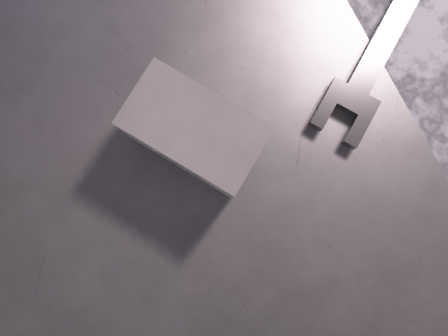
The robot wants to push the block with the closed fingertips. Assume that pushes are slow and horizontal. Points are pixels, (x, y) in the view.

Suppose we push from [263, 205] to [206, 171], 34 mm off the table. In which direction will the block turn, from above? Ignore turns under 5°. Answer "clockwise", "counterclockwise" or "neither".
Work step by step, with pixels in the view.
In the view, it goes mostly left.
The center of mass is at [195, 132].
The push's line passes below the center of mass.
Pushing left, below the center of mass, turns it clockwise.
Answer: clockwise
